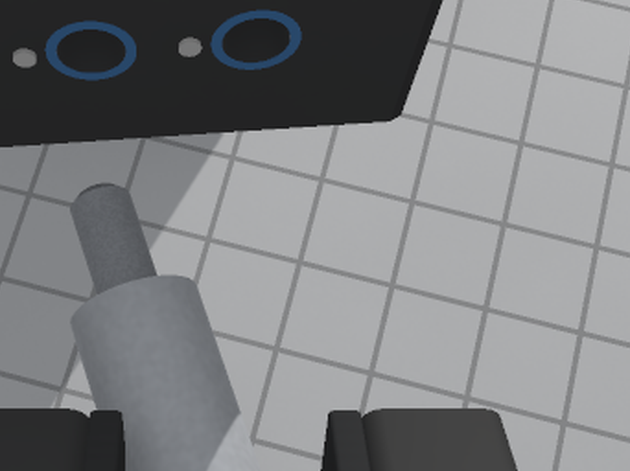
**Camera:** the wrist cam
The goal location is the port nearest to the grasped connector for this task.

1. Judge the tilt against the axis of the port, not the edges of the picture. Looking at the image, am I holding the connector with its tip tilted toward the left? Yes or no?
Yes
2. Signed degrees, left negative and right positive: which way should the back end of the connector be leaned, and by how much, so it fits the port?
-14°
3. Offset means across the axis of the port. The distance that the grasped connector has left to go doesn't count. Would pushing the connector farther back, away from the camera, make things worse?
Yes
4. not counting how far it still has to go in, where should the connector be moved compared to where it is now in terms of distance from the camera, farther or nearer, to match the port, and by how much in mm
nearer, 4 mm
